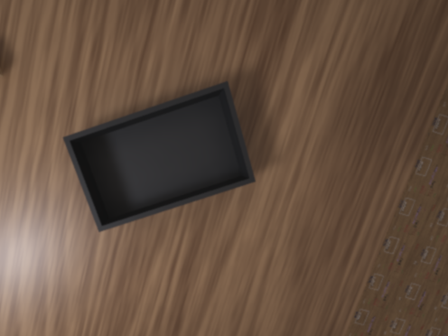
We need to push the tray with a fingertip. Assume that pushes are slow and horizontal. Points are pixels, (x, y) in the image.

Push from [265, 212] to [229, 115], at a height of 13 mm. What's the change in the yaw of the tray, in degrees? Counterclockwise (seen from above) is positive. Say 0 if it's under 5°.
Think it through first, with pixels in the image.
In the image, it goes mostly up.
The center of mass is at [161, 159].
The push's line passes right of the center of mass.
Pushing up, right of the center of mass, turns it counterclockwise.
Answer: 34
